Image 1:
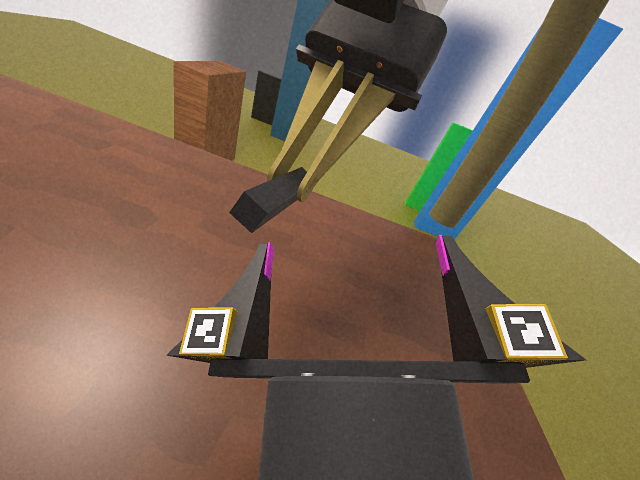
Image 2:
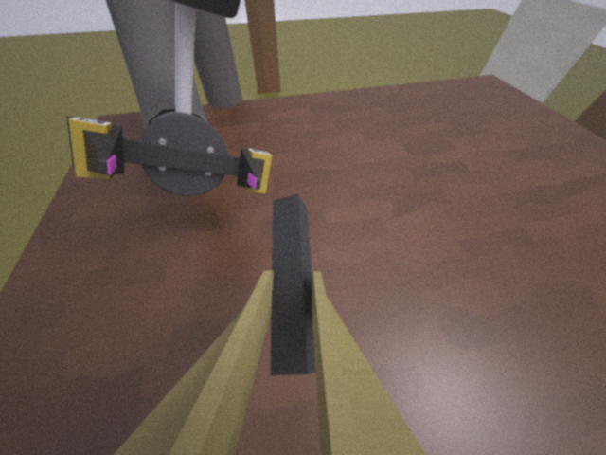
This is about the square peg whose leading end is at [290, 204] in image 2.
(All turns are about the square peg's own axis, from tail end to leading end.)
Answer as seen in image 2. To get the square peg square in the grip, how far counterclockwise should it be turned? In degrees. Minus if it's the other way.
-20
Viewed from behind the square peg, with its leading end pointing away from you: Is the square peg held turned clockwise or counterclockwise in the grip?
Counterclockwise
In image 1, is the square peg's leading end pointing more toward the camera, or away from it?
Toward
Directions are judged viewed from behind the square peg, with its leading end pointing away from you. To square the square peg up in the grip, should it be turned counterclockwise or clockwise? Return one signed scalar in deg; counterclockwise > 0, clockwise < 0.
-20
